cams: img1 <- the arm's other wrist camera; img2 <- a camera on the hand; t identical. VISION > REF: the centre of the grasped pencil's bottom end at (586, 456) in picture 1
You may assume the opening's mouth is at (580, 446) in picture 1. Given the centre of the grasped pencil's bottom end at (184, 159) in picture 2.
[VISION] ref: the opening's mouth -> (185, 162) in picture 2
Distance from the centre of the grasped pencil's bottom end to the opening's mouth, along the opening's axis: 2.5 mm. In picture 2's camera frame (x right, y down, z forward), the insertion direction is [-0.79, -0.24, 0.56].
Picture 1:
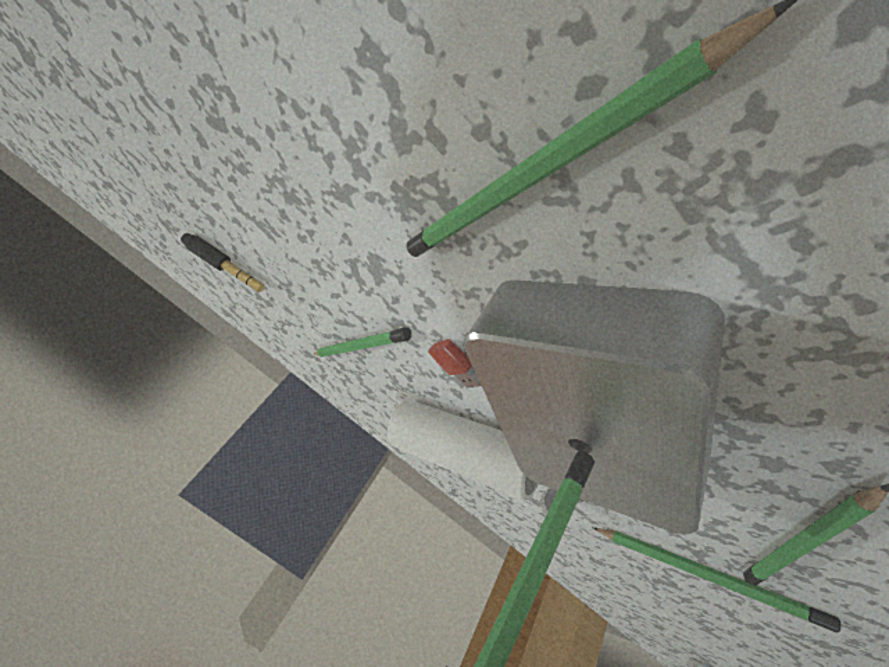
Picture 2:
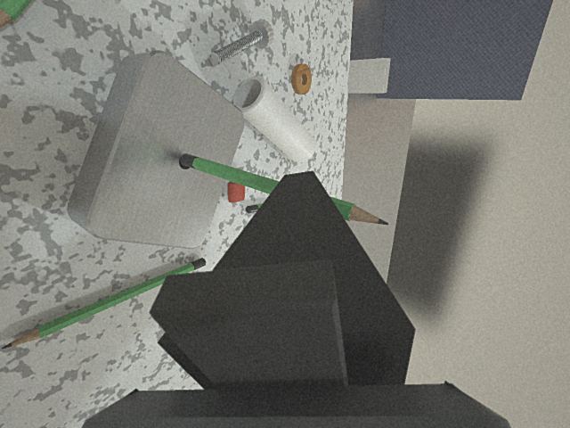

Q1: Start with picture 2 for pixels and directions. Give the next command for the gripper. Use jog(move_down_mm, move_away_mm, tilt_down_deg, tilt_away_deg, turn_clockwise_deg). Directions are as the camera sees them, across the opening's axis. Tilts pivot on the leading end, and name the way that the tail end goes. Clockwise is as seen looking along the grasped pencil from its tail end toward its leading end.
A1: jog(1.7, 2.7, -3, -3, 0)
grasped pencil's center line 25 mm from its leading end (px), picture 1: (558, 516)
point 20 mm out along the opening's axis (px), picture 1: (561, 494)
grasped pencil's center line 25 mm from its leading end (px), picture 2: (212, 168)
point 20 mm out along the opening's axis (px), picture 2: (205, 167)
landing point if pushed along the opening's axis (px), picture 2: (182, 158)
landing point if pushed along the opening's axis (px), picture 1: (588, 450)

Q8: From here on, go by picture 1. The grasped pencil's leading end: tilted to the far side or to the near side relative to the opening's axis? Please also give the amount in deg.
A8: 1.2 degrees to the far side

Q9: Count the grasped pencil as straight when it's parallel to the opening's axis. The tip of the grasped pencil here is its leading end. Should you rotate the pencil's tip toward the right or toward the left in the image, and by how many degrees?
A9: Toward the left, 4.0°
